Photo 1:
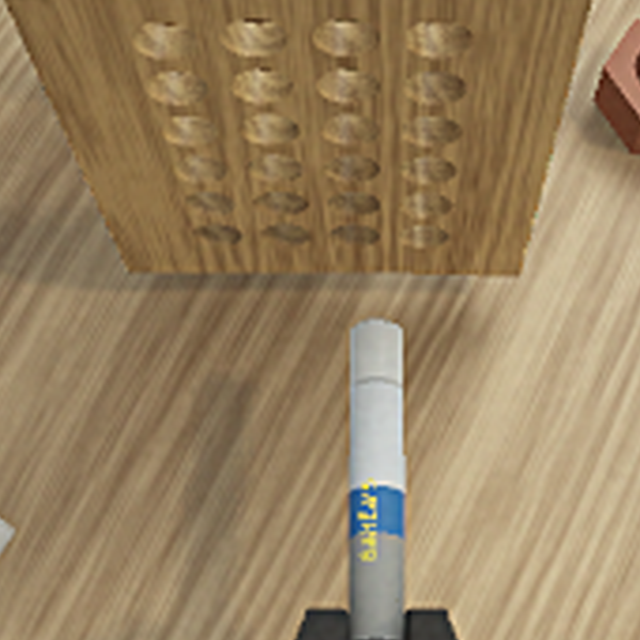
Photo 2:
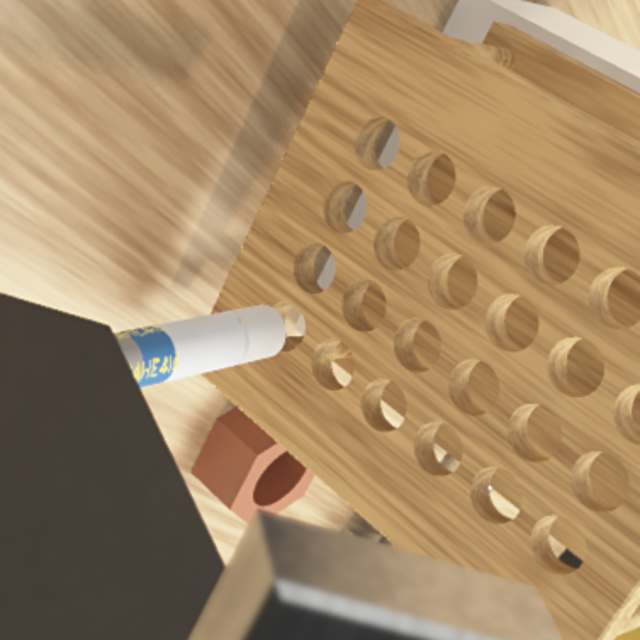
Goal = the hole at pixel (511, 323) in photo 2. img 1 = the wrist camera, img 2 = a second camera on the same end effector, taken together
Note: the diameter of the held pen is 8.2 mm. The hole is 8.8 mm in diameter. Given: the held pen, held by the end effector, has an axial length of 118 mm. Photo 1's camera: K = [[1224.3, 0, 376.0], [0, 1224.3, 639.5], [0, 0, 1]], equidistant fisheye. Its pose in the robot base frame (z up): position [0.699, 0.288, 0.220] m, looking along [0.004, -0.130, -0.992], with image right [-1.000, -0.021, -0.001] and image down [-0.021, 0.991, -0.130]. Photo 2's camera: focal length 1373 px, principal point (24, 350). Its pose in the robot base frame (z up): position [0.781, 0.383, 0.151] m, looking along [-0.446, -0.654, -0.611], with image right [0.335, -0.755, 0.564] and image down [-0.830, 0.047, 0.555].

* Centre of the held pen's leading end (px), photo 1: (376, 327)
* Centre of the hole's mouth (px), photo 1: (269, 130)
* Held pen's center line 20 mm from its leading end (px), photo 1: (376, 442)
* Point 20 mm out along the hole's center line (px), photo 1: (261, 250)
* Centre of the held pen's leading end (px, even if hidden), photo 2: (266, 330)
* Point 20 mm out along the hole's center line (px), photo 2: (437, 327)
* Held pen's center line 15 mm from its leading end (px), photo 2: (210, 342)
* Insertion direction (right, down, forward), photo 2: [0.75, -0.05, 0.65]
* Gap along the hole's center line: 21.9 mm
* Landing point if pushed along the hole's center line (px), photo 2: (351, 325)
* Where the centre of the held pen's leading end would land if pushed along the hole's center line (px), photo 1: (379, 205)
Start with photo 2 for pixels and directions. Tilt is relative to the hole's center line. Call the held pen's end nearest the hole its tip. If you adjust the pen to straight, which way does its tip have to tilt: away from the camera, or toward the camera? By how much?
Toward the camera, 5 degrees
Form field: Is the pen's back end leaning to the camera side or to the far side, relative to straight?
The back end leans 5° to the camera side.
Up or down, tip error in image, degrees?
Up 5°
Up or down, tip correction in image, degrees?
Down 5°
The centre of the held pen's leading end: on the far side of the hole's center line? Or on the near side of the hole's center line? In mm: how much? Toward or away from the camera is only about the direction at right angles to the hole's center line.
Far side, 28.9 mm
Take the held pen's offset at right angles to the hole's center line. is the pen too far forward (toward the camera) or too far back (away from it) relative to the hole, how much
too far back, 28.9 mm
